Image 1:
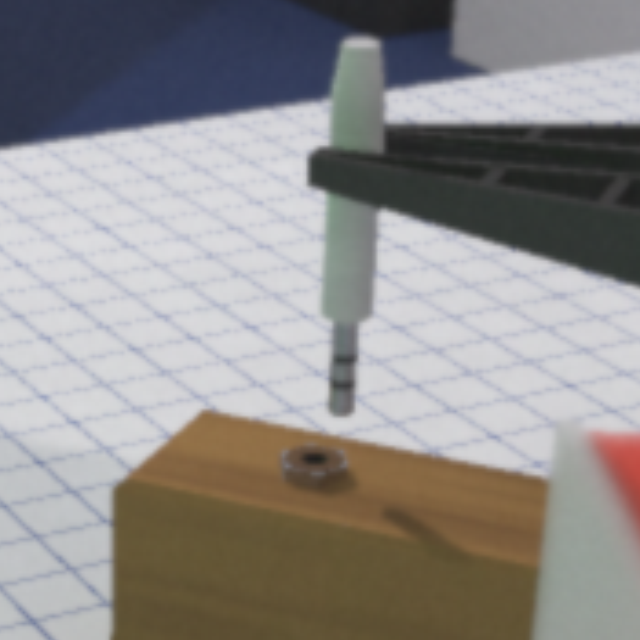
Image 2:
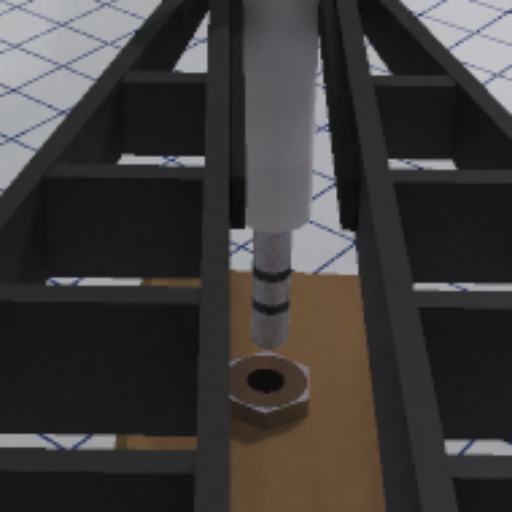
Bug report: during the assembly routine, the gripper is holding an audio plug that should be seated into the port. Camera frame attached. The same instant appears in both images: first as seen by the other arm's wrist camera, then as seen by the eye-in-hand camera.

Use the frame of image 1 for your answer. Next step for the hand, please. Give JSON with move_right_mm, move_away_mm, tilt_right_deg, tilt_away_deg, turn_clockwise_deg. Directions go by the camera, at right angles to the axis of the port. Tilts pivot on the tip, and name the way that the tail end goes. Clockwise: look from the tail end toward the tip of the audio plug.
{"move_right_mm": -3.1, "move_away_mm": 0.9, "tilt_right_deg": 0, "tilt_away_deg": 0, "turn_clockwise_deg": 0}
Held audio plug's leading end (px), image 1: (340, 413)
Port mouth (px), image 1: (314, 458)
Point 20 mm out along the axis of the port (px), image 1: (321, 317)
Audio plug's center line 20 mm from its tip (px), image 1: (348, 269)
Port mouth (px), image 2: (265, 380)
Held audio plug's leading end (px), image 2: (269, 341)
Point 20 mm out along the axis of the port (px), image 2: (271, 202)
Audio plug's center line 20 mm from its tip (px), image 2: (275, 153)
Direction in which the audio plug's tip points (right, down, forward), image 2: [-0.01, 0.92, 0.40]
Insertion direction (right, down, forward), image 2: [-0.01, 0.92, 0.40]
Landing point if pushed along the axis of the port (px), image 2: (267, 402)
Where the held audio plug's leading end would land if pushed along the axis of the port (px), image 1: (338, 463)
